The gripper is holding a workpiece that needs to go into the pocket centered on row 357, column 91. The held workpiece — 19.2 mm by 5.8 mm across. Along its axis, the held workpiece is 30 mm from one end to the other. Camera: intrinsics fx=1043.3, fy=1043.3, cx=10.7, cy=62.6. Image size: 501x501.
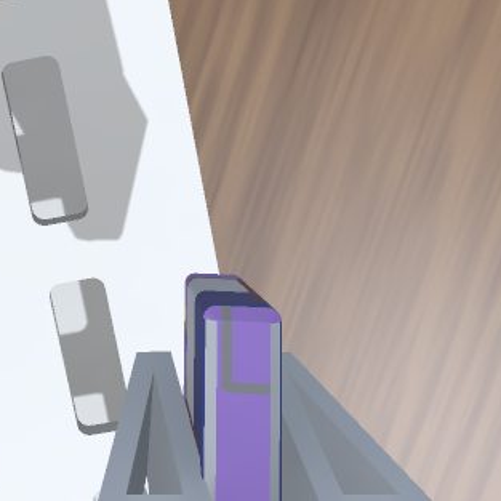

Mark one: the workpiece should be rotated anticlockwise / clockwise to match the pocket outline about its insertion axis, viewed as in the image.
anticlockwise
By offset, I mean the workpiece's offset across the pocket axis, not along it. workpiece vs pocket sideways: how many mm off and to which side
13 mm, right
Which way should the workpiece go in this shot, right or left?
It should go left.
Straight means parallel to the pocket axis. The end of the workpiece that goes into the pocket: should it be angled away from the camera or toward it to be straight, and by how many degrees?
Toward the camera, 17°
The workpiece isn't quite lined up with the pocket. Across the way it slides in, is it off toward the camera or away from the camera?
toward
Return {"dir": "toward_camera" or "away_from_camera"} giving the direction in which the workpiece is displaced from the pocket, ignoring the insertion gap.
{"dir": "toward_camera"}
